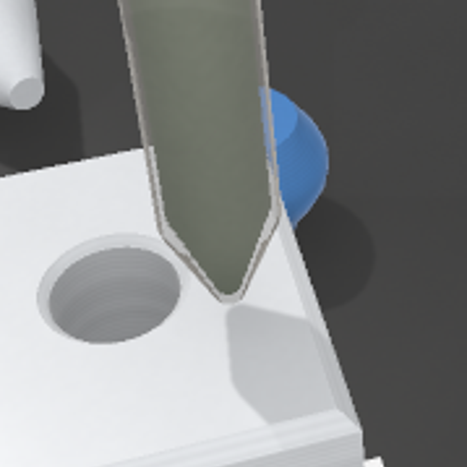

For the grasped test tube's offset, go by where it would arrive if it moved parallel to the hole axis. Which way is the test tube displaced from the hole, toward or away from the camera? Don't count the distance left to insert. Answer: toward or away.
toward
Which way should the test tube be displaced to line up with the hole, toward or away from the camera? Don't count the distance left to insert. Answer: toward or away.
away
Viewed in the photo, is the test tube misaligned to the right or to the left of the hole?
Right
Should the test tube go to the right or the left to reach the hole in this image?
The left
